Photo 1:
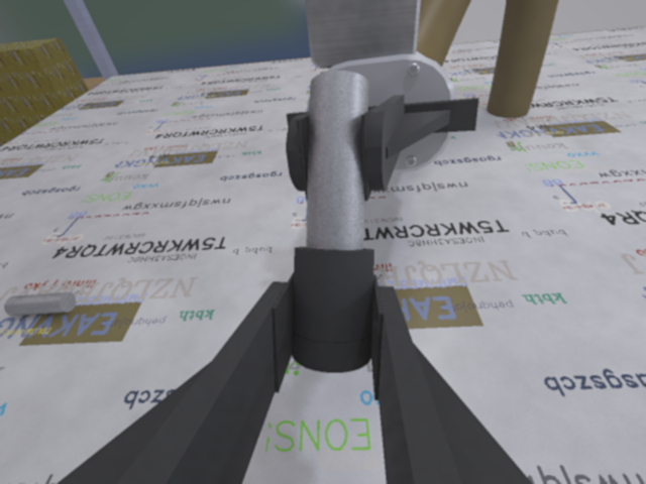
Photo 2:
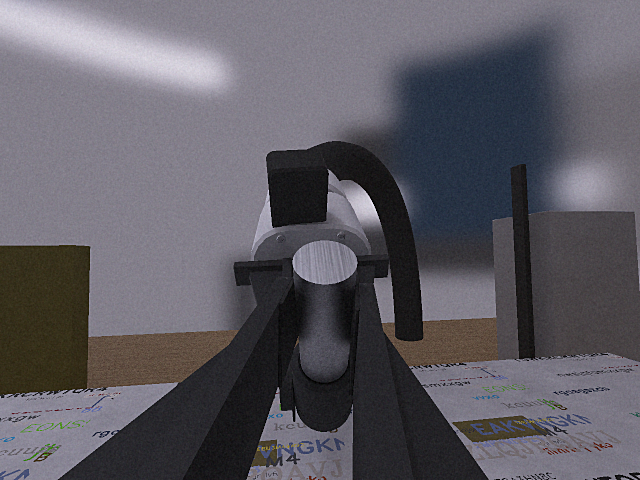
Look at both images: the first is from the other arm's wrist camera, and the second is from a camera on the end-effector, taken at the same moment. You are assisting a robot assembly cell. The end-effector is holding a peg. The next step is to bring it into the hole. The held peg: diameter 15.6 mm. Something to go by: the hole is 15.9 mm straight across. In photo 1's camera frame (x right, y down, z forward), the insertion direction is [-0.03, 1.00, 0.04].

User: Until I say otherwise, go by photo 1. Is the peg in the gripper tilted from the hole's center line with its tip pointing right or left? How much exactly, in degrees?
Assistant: 0°
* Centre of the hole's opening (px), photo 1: (334, 248)
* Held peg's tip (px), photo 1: (334, 247)
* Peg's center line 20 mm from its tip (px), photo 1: (336, 173)
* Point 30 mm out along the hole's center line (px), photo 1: (337, 137)
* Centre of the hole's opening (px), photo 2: (324, 359)
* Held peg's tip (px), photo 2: (324, 359)
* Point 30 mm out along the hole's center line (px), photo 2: (325, 299)
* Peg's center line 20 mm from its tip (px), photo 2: (324, 321)
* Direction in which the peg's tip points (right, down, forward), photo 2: [0.00, 0.78, 0.62]
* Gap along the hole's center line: 0.2 mm
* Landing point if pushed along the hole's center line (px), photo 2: (324, 359)
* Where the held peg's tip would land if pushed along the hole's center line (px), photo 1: (334, 248)
